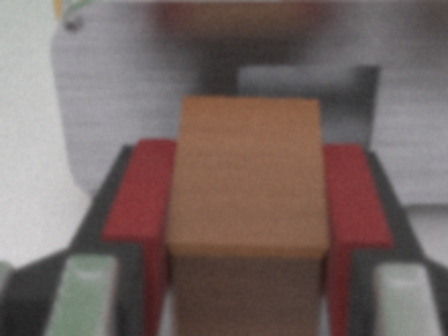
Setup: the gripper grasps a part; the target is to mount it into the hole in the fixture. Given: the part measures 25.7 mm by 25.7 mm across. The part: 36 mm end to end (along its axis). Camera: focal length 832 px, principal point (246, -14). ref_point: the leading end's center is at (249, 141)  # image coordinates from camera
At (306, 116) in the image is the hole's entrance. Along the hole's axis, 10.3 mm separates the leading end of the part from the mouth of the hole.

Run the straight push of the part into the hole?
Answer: No. Tilt the part's rear end 3° right and 3° away from the camera, pivoting on its leading end. Move the part 12.2 mm right and 5.1 mm away from the camera. Then guide it straight in.
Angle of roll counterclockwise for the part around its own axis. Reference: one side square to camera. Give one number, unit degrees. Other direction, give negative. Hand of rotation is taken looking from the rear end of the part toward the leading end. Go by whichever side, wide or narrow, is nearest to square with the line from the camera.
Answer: 0
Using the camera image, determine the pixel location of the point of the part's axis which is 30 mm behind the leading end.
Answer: (246, 268)
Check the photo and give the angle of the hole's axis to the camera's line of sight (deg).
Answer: 46°
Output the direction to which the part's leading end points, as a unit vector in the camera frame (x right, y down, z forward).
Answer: [0.02, -0.57, 0.82]
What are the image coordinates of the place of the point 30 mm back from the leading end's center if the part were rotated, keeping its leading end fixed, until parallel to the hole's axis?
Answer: (255, 273)
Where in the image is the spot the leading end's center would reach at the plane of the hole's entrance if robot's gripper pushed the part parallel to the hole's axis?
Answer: (247, 104)
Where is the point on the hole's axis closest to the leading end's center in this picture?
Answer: (311, 153)
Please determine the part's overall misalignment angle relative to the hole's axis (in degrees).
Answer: 4°
